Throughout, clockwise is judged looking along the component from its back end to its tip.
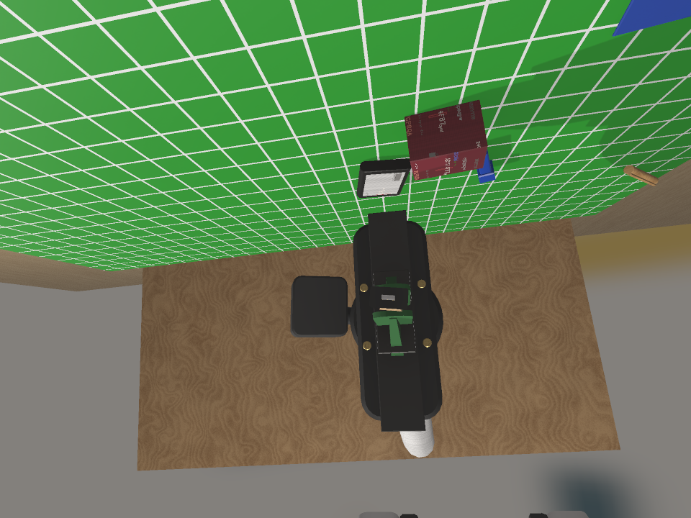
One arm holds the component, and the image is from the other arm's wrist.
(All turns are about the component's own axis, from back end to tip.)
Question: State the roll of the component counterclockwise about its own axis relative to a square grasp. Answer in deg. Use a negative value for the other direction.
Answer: 7

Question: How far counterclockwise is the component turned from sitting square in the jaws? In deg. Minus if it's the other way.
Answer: 7
